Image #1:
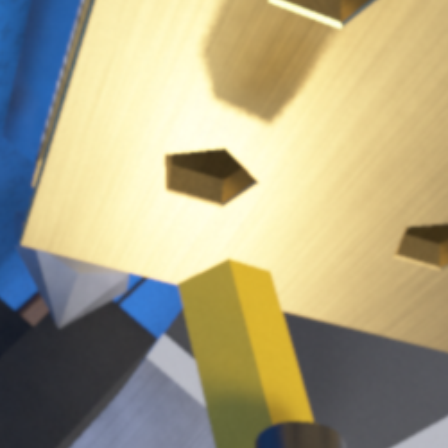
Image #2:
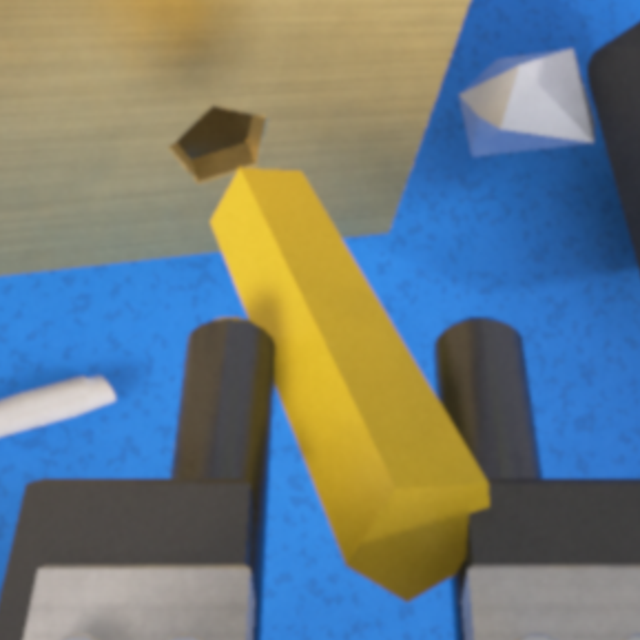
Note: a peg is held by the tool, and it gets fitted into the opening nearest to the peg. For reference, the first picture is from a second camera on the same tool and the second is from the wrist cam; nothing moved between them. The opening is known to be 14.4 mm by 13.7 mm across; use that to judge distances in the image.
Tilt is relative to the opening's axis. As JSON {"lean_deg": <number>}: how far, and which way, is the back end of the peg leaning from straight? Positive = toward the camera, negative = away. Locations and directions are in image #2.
{"lean_deg": 17}

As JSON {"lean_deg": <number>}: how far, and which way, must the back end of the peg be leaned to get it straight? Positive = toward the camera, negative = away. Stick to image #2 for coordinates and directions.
{"lean_deg": -17}

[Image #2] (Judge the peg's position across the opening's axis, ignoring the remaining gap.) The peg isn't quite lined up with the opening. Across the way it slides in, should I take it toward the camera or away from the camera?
away

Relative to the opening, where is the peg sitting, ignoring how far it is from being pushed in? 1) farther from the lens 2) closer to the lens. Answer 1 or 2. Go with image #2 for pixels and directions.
2

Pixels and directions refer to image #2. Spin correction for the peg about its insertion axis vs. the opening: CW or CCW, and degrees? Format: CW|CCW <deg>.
CW 13

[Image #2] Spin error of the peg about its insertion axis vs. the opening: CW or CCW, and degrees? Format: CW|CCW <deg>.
CCW 13

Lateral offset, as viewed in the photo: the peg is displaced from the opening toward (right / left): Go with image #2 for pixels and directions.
Right

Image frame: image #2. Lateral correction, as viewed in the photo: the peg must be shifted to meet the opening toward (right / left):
Left
